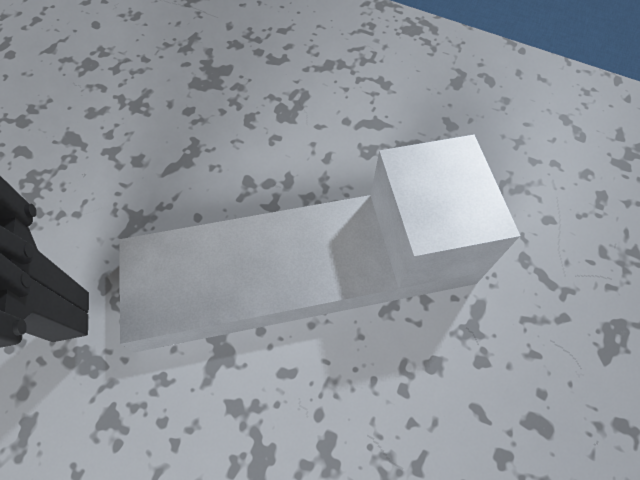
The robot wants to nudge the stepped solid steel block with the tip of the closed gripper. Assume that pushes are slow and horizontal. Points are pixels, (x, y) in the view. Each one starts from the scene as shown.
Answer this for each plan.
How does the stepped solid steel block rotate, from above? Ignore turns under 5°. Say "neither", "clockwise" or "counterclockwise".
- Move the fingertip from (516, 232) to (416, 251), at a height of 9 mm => neither
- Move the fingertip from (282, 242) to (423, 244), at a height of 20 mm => neither
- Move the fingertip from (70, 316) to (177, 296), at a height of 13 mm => neither
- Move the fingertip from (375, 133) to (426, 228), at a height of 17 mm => clockwise
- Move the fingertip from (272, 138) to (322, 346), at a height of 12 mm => counterclockwise
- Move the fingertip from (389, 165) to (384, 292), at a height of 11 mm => clockwise
